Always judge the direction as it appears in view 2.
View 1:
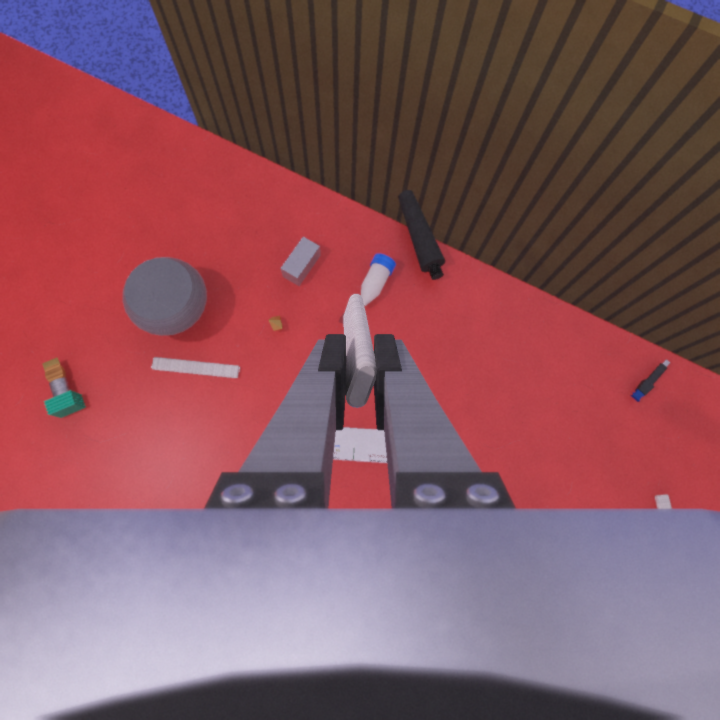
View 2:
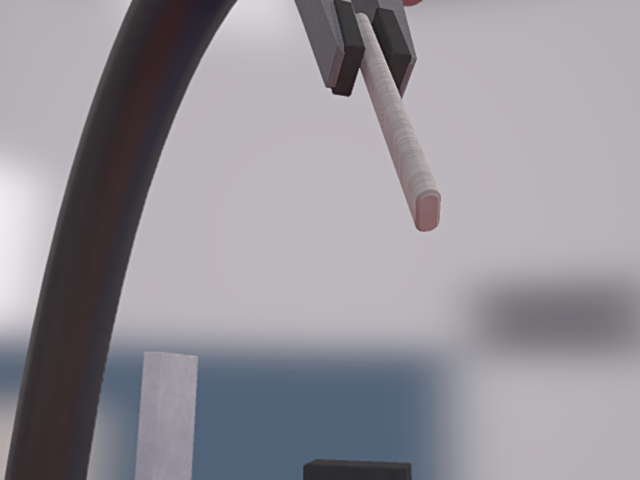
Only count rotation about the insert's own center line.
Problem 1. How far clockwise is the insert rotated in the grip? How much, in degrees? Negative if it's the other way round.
-19.0
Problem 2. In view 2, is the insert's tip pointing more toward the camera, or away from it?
toward
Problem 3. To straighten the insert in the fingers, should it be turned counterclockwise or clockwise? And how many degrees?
19.0° clockwise
